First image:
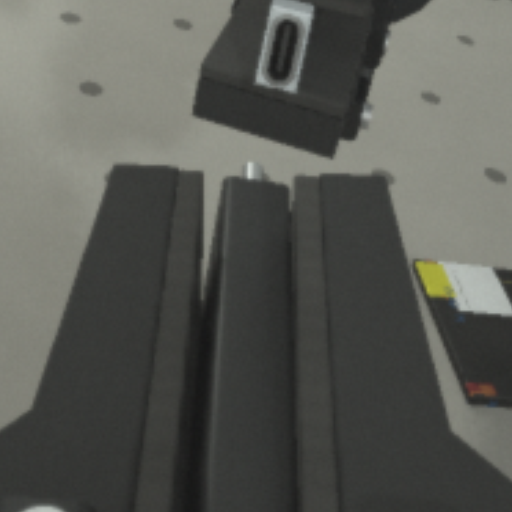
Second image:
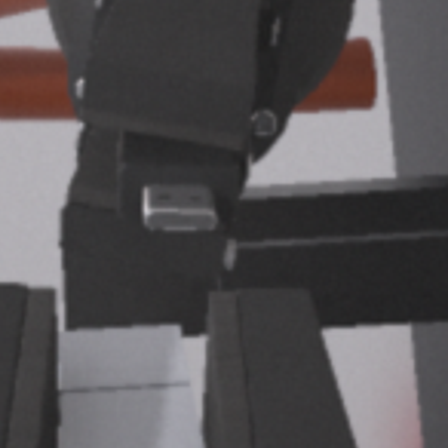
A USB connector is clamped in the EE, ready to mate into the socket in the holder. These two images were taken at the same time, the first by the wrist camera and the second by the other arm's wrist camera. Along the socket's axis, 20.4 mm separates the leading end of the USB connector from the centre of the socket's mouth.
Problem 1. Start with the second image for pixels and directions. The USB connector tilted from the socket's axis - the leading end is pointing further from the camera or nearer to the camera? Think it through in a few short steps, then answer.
Leading end at (180,220)
20 mm back along its center line: (174,152)
If it were straight, that would be at (160,136)
The difference has a component of 17.4 px further from the camera
At about 6.7 px/mm, that's 17.4 / 6.7 = 2.6 mm
Its rear end leans asin(2.6 / 20) = 7° that way, so its leading end points nearer to the camera
Answer: Nearer
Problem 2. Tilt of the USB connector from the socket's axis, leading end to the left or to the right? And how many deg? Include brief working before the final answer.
Leading end at (180,220)
20 mm back along its center line: (174,152)
If it were straight, that would be at (160,136)
The difference has a component of 11.9 px to the right
At about 7.55 px/mm, that's 11.9 / 7.55 = 1.6 mm
Its rear end leans asin(1.6 / 20) = 5° that way, so its leading end points to the left
Answer: Left, 5 degrees
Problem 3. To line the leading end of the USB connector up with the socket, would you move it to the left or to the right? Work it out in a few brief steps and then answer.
Leading end at (180,220), socket at (118,350)
Gap along the axis ≈ 20.4 mm
Pushed straight in, it lands at (208,340)
Its miss has a component of 90.5 px to the right
Scale that way ≈ 10.54 px/mm
Offset = 90.5 / 10.54 = 8.6 mm
Answer: Left
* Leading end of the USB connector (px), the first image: (248,191)
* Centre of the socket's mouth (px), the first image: (283,50)
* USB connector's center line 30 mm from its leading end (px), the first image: (239,430)
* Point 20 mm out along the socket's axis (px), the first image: (268,121)
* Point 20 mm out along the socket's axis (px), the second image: (104,230)
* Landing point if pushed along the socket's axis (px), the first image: (266,108)
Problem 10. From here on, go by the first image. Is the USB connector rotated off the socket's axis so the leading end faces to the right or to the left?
Left
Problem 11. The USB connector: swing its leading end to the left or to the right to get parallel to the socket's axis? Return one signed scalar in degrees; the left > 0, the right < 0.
-7
